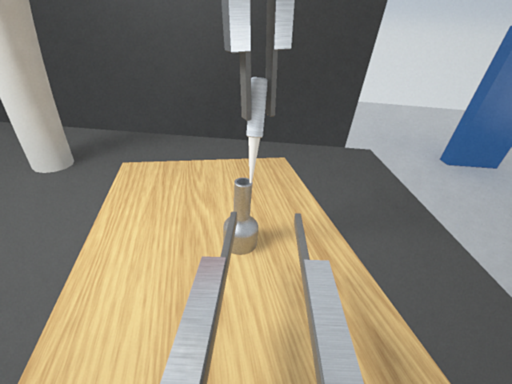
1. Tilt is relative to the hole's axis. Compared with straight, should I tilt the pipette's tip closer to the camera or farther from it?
Farther from the camera.

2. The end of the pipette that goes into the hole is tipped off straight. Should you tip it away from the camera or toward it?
away

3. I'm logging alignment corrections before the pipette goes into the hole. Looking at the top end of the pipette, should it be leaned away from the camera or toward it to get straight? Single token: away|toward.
toward

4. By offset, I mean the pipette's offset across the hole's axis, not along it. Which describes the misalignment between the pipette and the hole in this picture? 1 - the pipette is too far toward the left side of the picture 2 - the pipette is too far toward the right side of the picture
2

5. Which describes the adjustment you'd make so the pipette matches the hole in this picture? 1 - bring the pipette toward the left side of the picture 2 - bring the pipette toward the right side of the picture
1

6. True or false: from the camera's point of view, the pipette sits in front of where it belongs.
True
